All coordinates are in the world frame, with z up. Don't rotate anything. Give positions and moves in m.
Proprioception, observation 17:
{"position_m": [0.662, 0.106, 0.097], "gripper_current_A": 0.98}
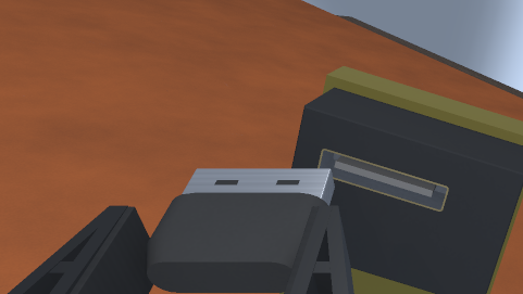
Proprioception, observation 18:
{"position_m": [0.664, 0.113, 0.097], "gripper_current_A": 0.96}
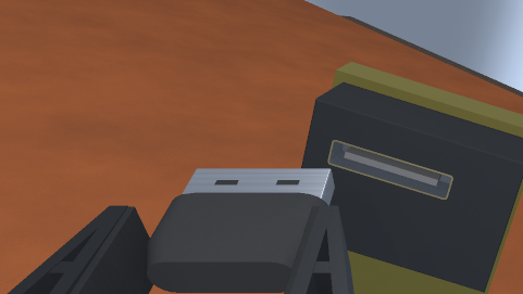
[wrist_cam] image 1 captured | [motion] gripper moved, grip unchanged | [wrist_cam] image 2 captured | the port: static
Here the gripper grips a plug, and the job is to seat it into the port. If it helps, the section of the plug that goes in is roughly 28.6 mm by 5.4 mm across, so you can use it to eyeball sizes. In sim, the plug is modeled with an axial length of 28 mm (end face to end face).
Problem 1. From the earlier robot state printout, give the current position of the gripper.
[0.664, 0.113, 0.097]
